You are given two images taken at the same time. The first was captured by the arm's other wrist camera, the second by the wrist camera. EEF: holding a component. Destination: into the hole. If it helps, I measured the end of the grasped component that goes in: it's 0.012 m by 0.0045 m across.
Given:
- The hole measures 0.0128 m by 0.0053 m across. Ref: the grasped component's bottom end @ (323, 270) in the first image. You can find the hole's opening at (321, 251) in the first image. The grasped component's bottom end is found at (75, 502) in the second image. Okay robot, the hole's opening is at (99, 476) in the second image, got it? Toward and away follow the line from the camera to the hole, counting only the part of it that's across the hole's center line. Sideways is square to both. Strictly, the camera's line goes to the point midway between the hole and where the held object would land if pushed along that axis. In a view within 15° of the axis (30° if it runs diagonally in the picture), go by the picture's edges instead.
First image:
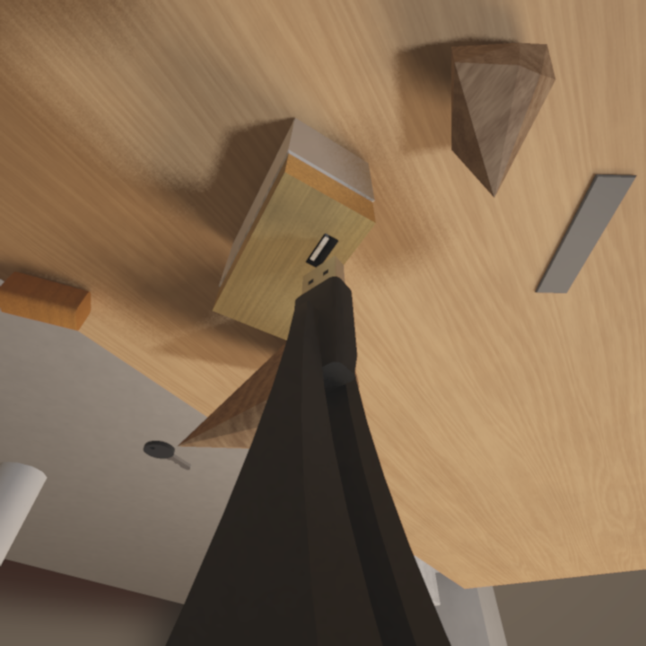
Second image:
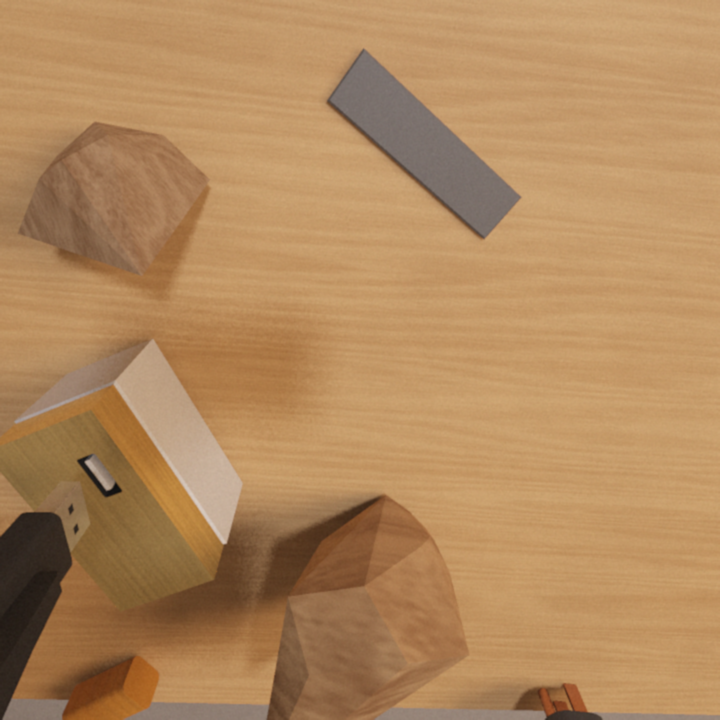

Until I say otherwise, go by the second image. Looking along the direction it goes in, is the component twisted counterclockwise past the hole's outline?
No.
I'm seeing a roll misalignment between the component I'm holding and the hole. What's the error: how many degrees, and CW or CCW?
22° CW
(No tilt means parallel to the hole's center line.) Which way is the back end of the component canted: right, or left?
It's canted left.
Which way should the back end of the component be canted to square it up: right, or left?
It should be canted right.
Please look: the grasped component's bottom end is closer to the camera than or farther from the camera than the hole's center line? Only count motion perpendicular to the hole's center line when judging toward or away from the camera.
Closer
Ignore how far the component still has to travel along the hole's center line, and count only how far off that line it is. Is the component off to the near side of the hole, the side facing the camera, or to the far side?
near
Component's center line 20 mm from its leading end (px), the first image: (323, 316)
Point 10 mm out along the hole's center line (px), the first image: (321, 270)
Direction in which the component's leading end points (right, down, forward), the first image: [0.00, -0.67, 0.74]
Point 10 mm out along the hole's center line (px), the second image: (81, 502)
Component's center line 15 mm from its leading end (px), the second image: (39, 550)
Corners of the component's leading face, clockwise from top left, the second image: (60, 480), (80, 480), (91, 523), (71, 524)
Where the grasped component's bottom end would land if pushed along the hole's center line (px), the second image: (97, 472)
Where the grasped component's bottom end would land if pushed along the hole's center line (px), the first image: (323, 248)
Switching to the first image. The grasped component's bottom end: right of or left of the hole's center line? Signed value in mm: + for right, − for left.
0.6
